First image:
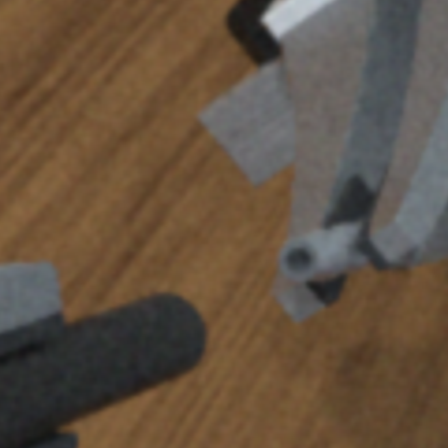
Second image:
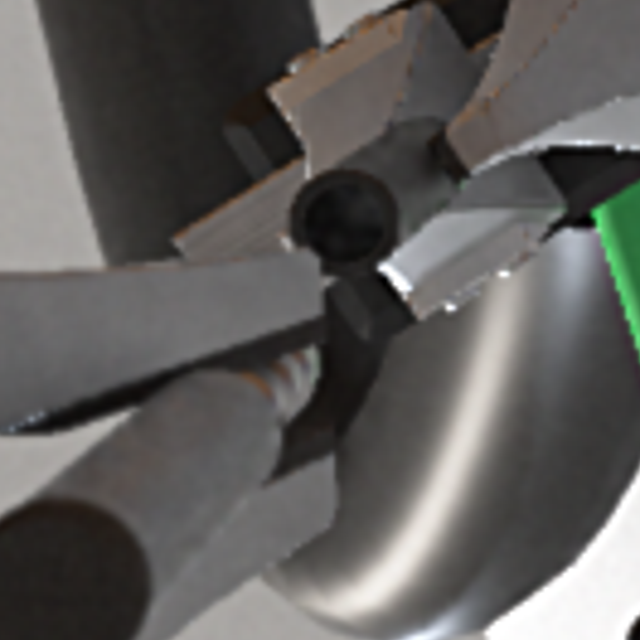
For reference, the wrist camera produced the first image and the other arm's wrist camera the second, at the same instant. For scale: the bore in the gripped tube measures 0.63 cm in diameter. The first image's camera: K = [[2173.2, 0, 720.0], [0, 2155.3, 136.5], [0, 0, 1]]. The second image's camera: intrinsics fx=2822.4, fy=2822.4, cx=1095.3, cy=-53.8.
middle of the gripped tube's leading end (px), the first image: (167, 335)
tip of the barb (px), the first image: (298, 260)
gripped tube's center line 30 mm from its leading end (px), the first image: (12, 394)
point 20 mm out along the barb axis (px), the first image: (220, 279)
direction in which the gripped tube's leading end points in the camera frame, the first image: [0.20, -0.08, 0.98]
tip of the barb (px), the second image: (286, 363)
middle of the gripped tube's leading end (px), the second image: (343, 224)
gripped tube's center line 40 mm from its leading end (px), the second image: (419, 166)
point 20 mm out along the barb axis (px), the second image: (326, 324)
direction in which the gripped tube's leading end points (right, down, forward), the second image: [0.09, 0.04, -1.00]
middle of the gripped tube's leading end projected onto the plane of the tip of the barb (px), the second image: (304, 255)
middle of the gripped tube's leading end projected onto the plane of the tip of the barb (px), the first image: (251, 311)
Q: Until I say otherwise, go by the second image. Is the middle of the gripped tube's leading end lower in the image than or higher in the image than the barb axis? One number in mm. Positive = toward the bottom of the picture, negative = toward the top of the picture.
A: -7.9
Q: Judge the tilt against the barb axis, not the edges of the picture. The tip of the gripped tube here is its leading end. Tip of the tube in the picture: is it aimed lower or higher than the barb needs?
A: lower
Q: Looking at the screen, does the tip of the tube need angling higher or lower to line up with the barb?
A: Higher
